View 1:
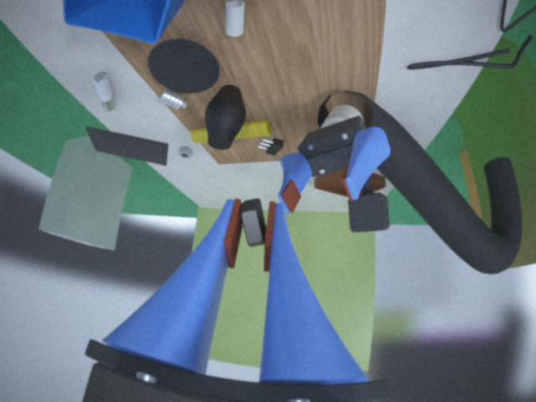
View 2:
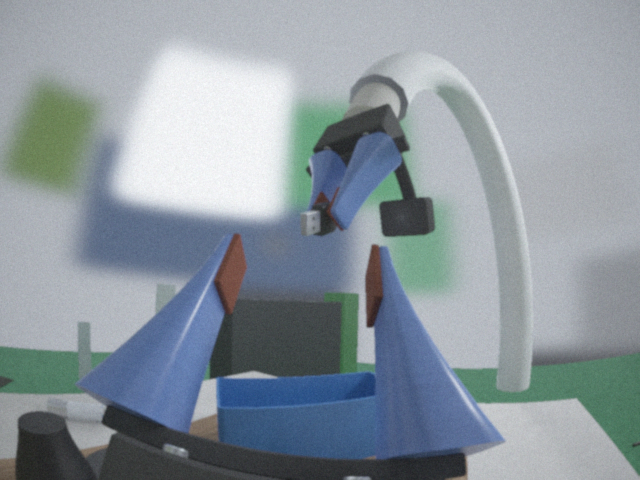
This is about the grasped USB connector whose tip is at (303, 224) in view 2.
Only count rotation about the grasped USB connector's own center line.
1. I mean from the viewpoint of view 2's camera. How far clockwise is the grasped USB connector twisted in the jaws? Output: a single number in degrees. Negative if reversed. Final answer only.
16.0
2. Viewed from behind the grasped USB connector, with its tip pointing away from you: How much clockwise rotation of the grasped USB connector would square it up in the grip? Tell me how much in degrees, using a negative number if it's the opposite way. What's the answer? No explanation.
16.0
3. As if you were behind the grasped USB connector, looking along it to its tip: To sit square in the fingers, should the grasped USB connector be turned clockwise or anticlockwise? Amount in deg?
16.0° clockwise
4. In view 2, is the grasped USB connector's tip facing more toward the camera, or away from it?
Toward
